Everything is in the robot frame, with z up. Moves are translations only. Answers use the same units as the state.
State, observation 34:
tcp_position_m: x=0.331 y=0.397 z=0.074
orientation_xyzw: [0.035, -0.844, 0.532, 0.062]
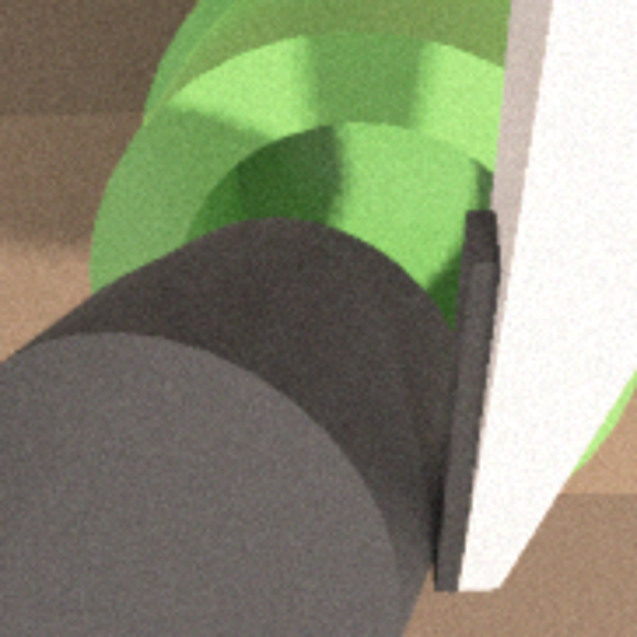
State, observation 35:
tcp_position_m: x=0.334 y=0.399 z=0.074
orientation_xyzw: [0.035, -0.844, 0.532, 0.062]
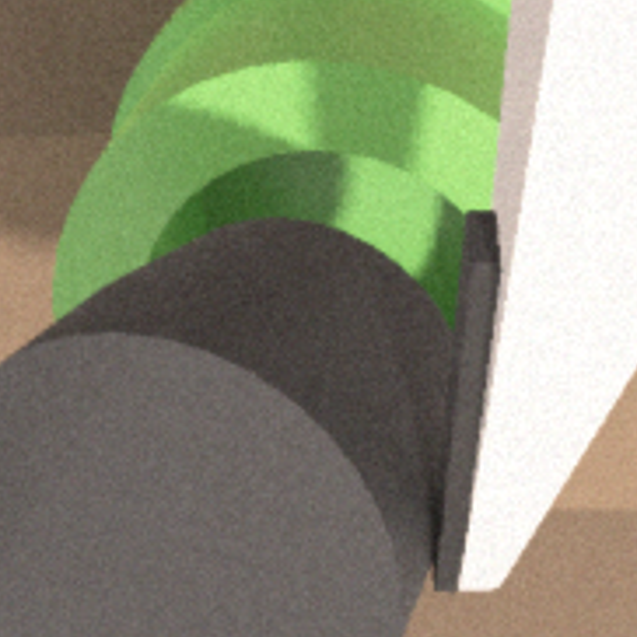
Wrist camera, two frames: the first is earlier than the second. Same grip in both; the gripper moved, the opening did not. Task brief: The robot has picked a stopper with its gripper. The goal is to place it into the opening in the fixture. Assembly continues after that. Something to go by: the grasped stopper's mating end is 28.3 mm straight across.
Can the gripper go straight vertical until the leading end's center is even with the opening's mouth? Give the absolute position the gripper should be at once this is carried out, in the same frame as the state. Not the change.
x=0.334 y=0.399 z=0.061
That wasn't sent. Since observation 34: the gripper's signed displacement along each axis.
x=0.003 y=0.002 z=0.000
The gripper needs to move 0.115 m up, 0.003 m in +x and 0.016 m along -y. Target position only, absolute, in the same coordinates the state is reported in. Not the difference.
x=0.337 y=0.383 z=0.189
